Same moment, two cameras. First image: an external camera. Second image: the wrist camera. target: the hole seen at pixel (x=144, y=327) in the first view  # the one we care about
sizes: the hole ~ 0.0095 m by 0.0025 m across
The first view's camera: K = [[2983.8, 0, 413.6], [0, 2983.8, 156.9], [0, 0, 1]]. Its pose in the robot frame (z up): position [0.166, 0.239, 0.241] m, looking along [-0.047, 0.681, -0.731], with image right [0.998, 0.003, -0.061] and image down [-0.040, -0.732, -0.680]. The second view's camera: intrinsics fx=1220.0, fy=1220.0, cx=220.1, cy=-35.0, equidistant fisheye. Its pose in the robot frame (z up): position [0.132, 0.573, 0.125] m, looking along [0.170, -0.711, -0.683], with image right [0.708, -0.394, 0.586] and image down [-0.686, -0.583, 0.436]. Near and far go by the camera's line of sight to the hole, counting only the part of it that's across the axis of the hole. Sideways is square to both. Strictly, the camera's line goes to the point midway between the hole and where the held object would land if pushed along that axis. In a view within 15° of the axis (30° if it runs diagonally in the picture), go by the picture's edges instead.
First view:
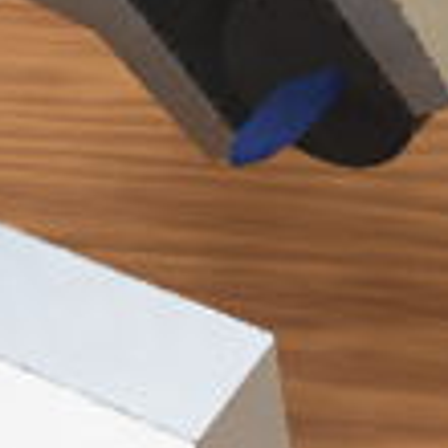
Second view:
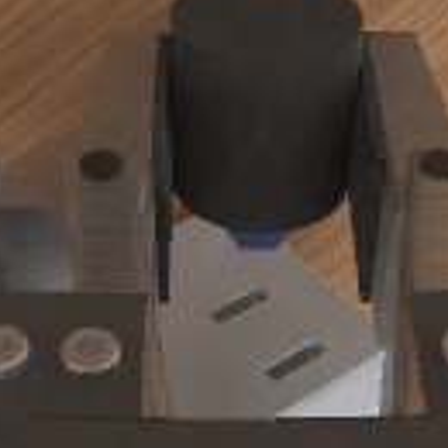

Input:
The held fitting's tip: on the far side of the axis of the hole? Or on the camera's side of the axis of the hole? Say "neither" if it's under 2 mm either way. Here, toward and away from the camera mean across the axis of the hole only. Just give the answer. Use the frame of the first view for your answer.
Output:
far side
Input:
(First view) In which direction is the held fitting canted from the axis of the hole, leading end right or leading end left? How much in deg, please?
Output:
left, 3°
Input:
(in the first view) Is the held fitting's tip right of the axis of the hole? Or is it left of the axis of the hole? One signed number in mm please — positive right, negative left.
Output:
-2.2
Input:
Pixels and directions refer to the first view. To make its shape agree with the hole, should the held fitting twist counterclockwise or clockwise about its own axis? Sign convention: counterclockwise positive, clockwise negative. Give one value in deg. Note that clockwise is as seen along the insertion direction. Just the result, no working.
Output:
37
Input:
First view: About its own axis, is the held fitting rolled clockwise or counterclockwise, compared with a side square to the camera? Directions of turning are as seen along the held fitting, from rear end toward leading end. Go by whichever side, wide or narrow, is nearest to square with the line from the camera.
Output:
counterclockwise
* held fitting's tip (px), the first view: (247, 159)
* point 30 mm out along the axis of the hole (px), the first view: (315, 110)
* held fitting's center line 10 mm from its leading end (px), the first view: (303, 96)
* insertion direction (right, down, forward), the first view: [-0.49, 0.66, -0.57]
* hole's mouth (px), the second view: (293, 360)
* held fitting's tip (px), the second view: (257, 246)
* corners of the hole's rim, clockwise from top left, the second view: (263, 369), (313, 340), (323, 350), (273, 379)
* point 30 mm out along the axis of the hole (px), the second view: (303, 218)
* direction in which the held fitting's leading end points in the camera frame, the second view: [-0.01, 0.87, 0.49]
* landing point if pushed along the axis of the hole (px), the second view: (253, 358)
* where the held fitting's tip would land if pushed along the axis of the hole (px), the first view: (106, 335)
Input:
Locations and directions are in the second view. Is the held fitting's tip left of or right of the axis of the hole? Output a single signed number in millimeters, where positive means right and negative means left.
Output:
-6.0
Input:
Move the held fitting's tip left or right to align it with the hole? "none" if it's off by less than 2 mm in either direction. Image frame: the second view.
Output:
right
